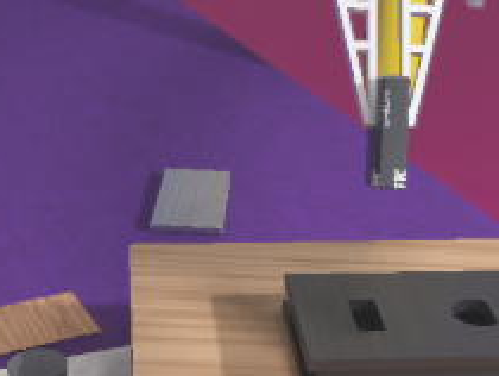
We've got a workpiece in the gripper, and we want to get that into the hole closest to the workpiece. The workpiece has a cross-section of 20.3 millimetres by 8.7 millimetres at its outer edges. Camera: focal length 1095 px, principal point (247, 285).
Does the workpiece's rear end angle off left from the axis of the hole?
yes
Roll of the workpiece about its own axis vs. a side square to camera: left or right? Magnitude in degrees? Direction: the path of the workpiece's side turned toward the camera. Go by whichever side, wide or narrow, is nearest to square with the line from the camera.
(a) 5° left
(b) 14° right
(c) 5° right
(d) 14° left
b
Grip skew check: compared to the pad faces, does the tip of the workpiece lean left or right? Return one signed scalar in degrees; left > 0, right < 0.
-1
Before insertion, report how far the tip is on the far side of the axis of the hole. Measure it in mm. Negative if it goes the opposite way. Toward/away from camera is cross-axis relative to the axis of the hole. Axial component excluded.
1
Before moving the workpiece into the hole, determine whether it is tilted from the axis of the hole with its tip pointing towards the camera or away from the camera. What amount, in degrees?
21° towards
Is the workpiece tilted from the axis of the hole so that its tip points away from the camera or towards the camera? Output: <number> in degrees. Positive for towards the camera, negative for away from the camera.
21
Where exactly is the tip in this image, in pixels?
(384, 187)
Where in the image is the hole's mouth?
(366, 315)
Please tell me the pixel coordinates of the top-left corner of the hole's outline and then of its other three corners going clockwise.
(346, 299), (373, 299), (386, 330), (358, 331)
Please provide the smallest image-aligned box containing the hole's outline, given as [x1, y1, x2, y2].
[346, 299, 386, 331]
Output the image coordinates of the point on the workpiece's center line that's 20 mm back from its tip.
(387, 126)
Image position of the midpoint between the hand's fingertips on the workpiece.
(387, 126)
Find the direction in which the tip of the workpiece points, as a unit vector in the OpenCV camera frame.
[-0.04, 0.99, 0.14]
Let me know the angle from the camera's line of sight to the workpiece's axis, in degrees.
87
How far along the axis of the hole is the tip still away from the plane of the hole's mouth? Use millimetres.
48 mm
